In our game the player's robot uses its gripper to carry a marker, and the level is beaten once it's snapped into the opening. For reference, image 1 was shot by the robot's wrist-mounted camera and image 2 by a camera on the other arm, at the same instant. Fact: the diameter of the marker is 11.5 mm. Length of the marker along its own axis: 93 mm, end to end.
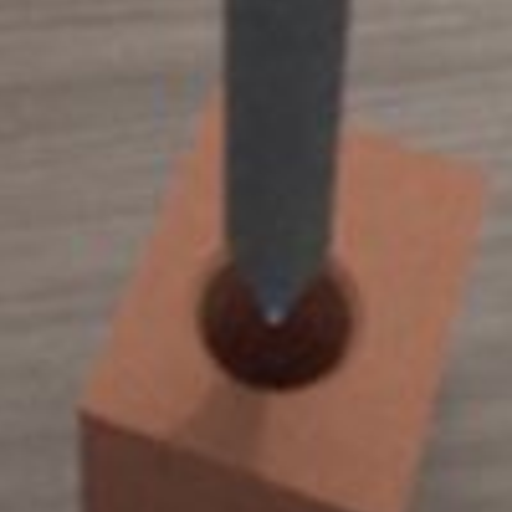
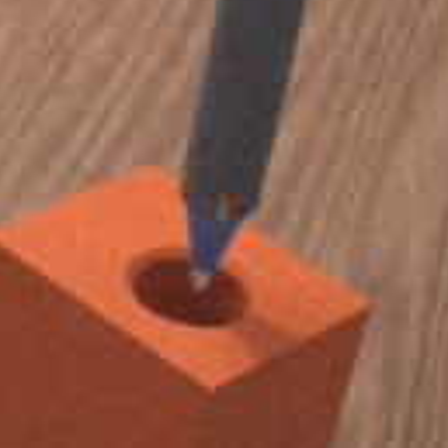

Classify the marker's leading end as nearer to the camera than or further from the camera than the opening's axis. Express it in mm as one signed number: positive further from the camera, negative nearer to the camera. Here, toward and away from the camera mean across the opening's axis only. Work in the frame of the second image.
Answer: -0.4
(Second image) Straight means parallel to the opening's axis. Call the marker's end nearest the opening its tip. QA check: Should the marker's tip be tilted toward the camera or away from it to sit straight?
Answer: The tip should be tilted 3° toward the camera.
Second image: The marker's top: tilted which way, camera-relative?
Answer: Toward the camera.
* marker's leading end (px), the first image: (274, 318)
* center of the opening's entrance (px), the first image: (275, 312)
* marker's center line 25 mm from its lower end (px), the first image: (279, 194)
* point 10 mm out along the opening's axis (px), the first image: (281, 264)
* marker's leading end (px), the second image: (198, 287)
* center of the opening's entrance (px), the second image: (193, 286)
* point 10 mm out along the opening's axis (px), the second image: (206, 229)
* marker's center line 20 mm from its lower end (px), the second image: (223, 174)
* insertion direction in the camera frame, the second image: [-0.11, 0.76, 0.64]
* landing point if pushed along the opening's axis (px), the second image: (198, 288)
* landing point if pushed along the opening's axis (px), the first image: (274, 318)
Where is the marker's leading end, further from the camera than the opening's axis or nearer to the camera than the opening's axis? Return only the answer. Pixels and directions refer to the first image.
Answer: nearer
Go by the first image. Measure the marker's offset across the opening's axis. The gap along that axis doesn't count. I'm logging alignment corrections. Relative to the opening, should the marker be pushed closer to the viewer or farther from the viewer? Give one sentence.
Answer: It should be pushed farther from the viewer.
